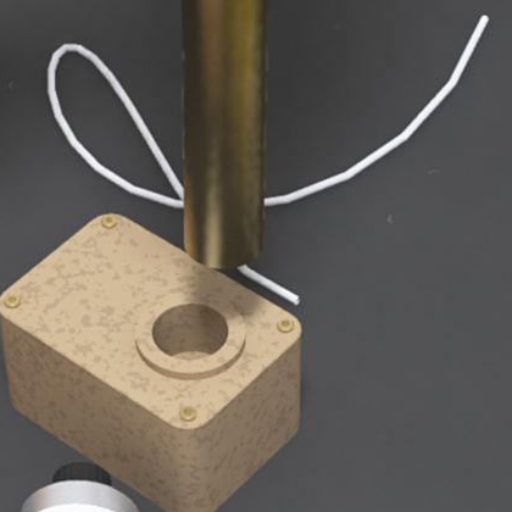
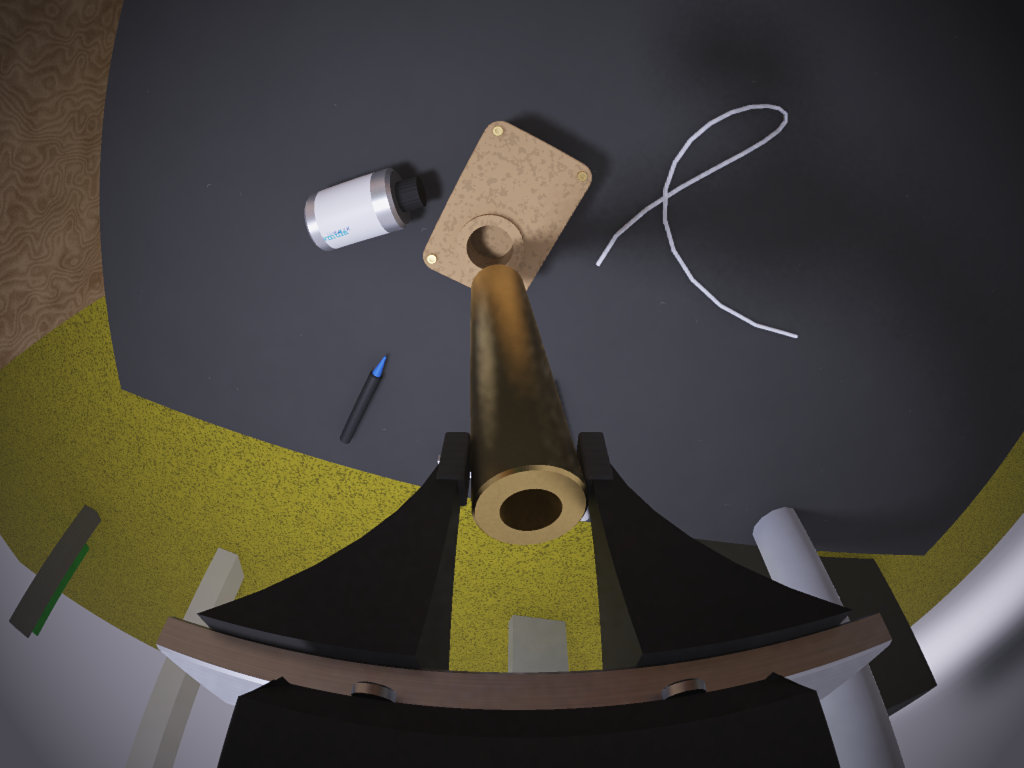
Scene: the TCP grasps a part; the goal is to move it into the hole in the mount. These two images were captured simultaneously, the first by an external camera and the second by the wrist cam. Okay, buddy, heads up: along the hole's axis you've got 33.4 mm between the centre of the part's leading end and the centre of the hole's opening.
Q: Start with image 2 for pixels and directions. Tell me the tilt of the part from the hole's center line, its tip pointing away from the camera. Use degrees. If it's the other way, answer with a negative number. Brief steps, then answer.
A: If it were straight, the part would be seen about 20° from end-on
It's seen about 20° from end-on
Its rear end leans 20 - 20 = 0°
So: 0
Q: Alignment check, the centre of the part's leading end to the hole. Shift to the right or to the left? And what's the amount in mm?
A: 6.7 mm left
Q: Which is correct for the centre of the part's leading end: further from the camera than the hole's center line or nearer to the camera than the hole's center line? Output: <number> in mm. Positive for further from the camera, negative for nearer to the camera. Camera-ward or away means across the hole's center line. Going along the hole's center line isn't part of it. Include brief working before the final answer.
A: Image 2: tip at (497, 290), hole at (489, 248)
Image 1: tip at (223, 243), hole at (190, 331)
Let g be the gap along the axis, d the offset away from image 2's camera, and s the offset to the right in image 2
s ≈ 6.7 mm
In image 2 it looks 16.3 mm out along the axis: 0.26 g + 0.96 d - 0.06 s = 16.3
In image 1 it looks 24.5 mm out along the axis: 0.67 g - 0.3 d + 0.67 s = 24.5
Solving: g = 33.6 mm, d = 8.3 mm
So: 8.3
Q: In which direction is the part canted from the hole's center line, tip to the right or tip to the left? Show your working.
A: Tip at (497, 290)
50 mm back along its center line: (505, 343)
If it were straight, that would be at (490, 344)
The difference has a component of 14.4 px to the right
At about 3.19 px/mm, that's 14.4 / 3.19 = 4.5 mm
Its rear end leans asin(4.5 / 50) = 5° that way, so its tip points to the left
So: Left
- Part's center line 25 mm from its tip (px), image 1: (224, 173)
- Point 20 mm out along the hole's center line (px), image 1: (188, 284)
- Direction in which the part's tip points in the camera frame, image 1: [0.07, 0.75, 0.66]
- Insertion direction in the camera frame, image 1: [0.09, 0.69, 0.72]
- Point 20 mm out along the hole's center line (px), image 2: (487, 259)
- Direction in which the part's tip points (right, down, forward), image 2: [-0.09, -0.52, 0.85]
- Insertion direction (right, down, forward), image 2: [0.00, -0.53, 0.85]
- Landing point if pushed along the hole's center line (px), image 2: (500, 266)
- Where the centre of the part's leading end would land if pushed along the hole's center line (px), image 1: (225, 323)
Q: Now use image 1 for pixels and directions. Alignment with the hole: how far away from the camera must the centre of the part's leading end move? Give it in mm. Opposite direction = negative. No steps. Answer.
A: -2.8
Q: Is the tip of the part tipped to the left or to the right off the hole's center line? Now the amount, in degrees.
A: 1° left
